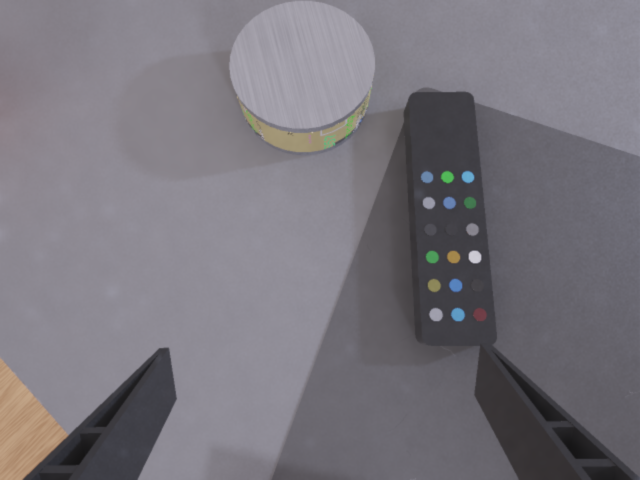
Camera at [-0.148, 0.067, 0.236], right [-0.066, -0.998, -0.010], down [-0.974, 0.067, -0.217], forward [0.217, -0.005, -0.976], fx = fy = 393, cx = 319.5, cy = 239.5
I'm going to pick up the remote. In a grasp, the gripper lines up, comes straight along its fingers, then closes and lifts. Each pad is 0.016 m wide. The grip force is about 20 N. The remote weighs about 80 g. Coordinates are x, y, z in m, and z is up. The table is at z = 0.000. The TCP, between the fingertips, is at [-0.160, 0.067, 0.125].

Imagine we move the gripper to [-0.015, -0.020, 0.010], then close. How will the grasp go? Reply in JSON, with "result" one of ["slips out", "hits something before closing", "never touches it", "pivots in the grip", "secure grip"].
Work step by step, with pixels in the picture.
Open fingertips: [381, 106] and [510, 103]
Their height above the table: 0.010 m
Way in: clear.
The fingers overlap it by 0.012 m from their tips.
Width at the pads: 0.040 m
Once gripped, the pads press on it head-on.
Weight: about 80 g
Center of mass: [445, 213]
The pads can hold that.
Answer: {"result": "secure grip"}
